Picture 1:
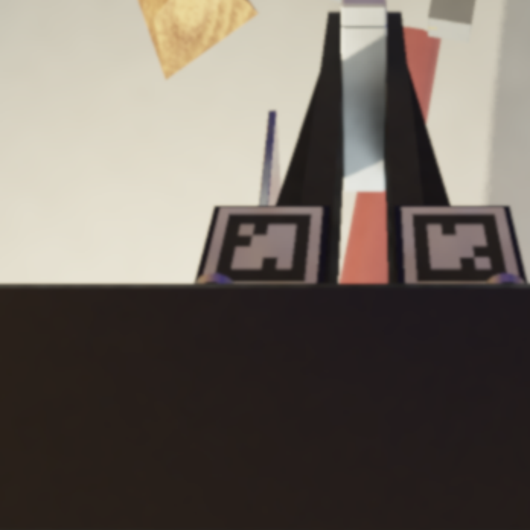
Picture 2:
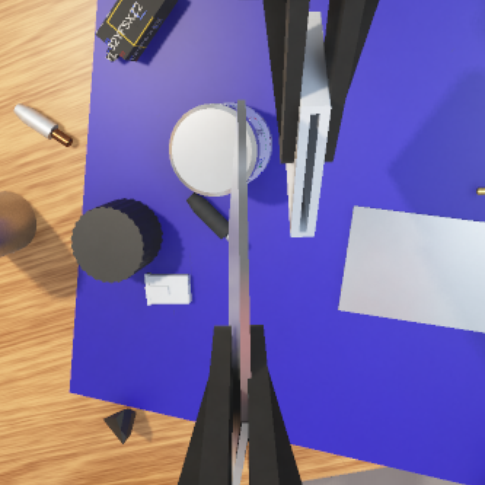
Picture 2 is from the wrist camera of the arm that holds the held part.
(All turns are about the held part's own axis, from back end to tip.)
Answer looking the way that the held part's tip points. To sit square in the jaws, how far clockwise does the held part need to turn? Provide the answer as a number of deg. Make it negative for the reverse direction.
-4.0
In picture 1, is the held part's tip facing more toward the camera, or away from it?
Toward
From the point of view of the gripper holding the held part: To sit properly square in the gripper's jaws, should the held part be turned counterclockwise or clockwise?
Counterclockwise
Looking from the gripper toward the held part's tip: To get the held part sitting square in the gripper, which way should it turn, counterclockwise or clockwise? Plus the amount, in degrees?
Counterclockwise, 4.0°
